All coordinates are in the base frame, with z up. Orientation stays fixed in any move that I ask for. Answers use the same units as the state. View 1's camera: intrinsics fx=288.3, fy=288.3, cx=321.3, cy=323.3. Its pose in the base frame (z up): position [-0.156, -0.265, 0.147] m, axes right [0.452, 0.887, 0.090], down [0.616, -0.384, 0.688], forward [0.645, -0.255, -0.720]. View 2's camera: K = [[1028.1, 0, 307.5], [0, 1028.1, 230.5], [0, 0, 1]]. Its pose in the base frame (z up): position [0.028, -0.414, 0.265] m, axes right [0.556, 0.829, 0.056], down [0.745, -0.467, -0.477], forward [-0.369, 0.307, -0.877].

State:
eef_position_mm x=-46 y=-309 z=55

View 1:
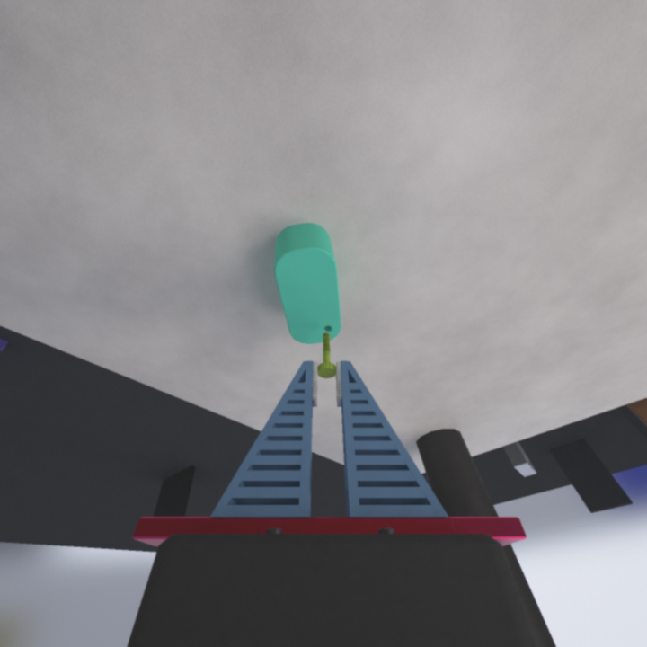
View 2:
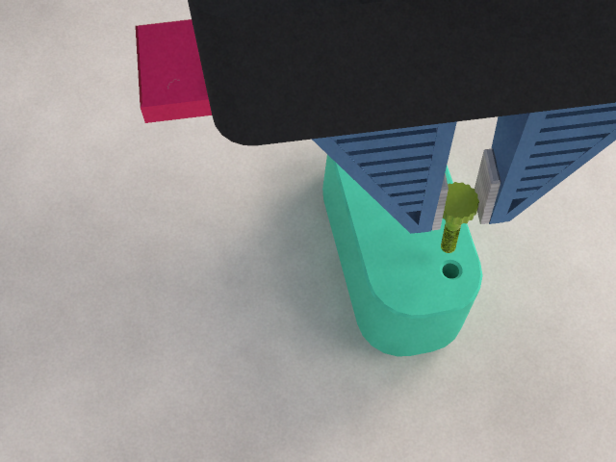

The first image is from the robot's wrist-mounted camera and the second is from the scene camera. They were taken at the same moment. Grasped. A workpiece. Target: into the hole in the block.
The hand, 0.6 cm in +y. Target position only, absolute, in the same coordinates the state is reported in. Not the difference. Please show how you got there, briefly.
Now at x=-46 y=-309 z=55
Move by x=0 y=6 z=0
x: -46 + 0 = -46
y: -309 + 6 = -303
z: 55 + 0 = 55
Answer: x=-46 y=-303 z=55
